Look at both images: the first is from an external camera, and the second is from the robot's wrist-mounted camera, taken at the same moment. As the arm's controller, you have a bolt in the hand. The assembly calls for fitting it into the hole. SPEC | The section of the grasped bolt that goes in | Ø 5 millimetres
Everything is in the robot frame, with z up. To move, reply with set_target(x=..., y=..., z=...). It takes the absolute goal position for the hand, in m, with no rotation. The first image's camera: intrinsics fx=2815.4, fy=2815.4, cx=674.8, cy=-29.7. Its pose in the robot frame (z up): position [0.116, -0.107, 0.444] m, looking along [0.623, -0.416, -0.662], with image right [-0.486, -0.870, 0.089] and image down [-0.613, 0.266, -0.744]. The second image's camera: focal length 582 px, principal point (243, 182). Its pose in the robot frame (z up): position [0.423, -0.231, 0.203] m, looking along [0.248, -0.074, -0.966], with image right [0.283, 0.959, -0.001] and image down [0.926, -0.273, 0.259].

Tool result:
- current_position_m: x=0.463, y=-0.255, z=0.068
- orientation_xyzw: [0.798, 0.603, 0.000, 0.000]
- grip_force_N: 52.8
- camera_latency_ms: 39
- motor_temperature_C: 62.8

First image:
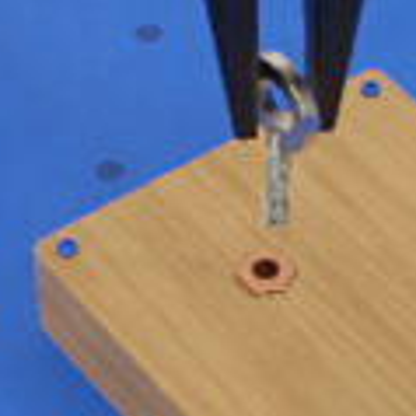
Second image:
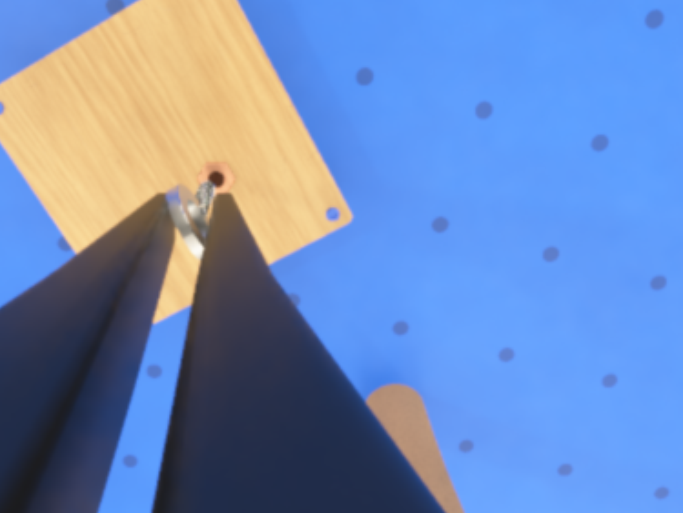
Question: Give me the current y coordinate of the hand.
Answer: -0.255 m
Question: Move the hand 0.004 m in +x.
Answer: set_target(x=0.467, y=-0.255, z=0.068)
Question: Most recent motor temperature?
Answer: 62.8 C
